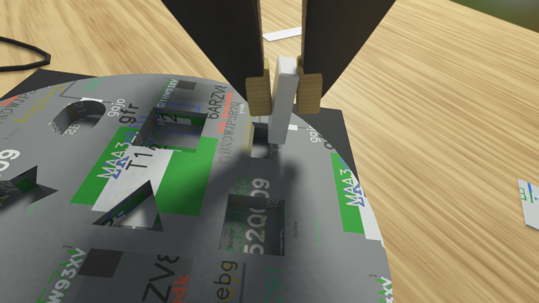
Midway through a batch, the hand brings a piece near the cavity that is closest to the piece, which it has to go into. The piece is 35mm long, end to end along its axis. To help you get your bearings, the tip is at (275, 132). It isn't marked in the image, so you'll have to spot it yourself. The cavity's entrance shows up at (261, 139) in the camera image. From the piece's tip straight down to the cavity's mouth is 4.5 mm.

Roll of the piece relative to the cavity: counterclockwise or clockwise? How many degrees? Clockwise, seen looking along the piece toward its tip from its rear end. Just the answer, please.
Counterclockwise, 1.6 deg

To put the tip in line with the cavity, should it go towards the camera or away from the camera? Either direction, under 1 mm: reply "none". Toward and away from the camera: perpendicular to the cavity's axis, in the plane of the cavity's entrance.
Towards

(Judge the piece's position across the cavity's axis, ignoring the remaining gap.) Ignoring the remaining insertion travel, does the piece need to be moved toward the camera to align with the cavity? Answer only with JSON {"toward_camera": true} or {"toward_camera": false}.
{"toward_camera": true}

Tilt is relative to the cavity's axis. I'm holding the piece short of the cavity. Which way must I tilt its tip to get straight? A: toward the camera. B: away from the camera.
B

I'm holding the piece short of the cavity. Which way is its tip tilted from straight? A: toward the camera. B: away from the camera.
A

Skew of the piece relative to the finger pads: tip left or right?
Left

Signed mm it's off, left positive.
-6.3 mm

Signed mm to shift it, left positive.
6.3 mm

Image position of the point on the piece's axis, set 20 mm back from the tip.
(282, 96)

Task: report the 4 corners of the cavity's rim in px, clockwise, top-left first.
(254, 124), (271, 126), (269, 156), (251, 154)

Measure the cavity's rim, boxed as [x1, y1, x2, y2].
[251, 124, 271, 156]

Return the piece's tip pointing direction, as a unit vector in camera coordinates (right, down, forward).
[-0.13, 0.76, 0.63]

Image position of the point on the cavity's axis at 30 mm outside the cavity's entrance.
(269, 89)

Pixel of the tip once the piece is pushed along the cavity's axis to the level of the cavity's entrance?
(274, 138)
